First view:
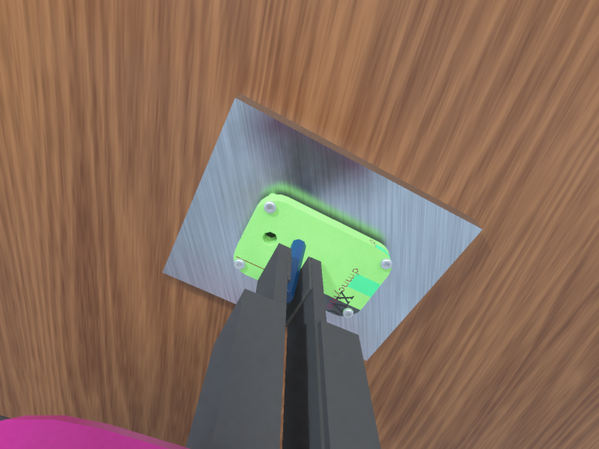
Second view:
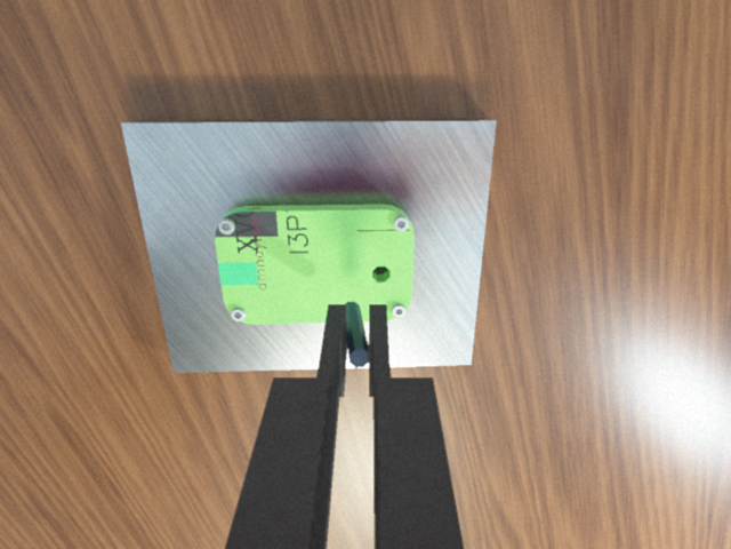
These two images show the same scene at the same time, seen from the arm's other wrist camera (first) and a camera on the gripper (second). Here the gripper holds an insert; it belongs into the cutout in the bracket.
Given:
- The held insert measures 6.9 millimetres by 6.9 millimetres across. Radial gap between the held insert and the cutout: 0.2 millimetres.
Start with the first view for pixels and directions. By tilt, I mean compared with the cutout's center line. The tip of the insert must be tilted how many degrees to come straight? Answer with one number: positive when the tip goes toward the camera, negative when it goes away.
-3°
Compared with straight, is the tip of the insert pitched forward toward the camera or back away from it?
The tip is pitched forward toward the camera.
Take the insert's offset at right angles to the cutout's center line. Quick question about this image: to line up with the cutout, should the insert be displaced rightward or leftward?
It should be displaced leftward.
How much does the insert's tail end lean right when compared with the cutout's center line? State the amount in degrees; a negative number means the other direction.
-5
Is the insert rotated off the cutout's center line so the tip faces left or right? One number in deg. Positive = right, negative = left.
5
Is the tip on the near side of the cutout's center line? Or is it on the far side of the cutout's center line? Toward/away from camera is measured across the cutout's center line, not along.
near side
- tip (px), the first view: (298, 245)
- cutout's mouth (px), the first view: (269, 238)
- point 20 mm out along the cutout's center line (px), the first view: (264, 259)
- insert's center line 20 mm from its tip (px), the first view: (291, 269)
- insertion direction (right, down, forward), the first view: [0.06, -0.47, 0.88]
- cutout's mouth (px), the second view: (381, 274)
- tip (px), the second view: (351, 309)
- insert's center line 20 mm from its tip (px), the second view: (355, 332)
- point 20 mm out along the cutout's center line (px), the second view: (384, 296)
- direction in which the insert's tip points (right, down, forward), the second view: [-0.11, -0.34, 0.93]
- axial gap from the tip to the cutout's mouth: 10.8 mm
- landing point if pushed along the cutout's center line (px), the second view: (351, 296)
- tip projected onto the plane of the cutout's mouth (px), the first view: (300, 234)
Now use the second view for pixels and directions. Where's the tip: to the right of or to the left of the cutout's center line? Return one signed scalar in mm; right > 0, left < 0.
-13.2
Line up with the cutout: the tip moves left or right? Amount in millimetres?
13.2 mm right
